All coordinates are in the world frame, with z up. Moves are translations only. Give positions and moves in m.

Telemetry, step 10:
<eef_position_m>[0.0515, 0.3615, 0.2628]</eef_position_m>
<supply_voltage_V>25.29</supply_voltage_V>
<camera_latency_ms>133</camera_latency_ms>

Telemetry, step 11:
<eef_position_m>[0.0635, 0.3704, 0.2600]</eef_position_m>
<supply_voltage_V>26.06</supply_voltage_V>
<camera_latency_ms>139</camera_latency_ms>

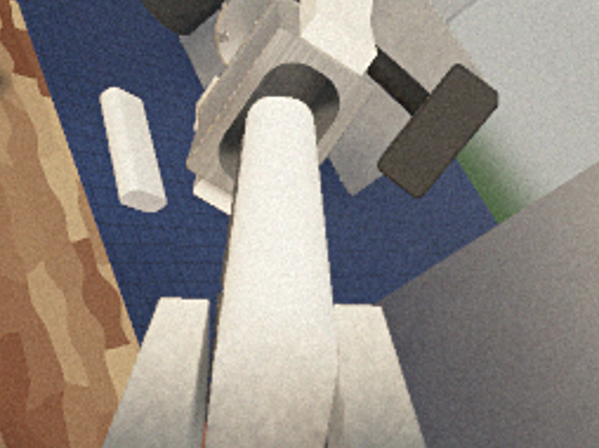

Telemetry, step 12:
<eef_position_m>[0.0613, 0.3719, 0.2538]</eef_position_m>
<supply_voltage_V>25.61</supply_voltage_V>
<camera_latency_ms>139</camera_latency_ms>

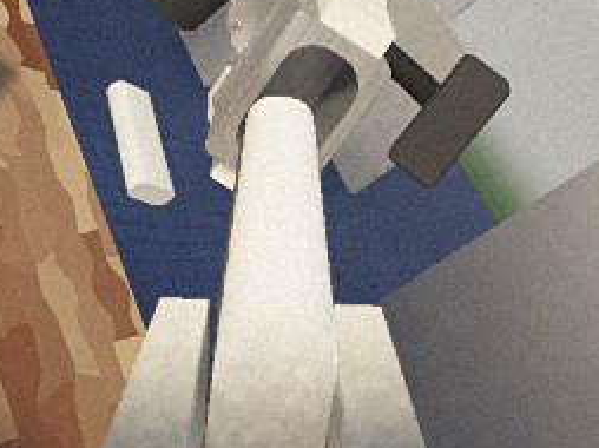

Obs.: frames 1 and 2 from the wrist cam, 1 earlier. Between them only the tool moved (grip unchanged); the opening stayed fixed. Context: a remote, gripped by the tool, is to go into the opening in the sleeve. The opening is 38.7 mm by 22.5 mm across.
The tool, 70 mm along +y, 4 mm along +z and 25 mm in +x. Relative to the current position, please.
[0.0250, 0.0700, 0.0040]
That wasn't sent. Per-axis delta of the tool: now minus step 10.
[0.0098, 0.0104, -0.0090]
